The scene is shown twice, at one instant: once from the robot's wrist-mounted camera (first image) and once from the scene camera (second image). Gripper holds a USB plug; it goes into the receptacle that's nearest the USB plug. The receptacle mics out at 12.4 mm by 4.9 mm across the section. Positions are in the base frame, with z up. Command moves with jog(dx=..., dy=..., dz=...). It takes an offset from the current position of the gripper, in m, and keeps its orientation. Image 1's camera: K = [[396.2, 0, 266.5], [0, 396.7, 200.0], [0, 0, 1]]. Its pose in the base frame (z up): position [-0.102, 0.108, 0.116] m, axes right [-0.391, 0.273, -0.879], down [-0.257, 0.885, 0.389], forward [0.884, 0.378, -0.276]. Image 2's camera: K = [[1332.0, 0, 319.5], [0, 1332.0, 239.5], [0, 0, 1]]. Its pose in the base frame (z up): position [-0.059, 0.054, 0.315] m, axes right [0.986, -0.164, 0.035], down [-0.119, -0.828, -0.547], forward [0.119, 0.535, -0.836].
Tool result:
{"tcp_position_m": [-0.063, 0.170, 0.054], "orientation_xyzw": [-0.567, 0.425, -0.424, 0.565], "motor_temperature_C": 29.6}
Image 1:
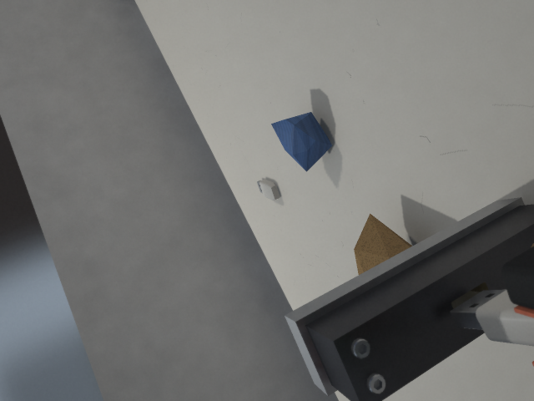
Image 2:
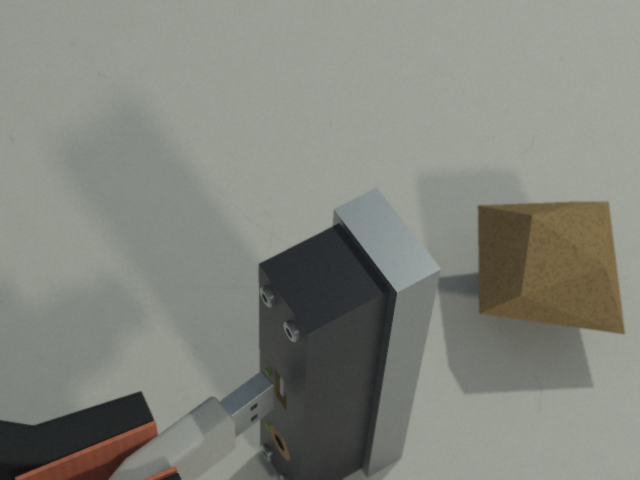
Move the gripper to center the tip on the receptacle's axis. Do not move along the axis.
jog(dx=0.000, dy=0.000, dz=-0.004)
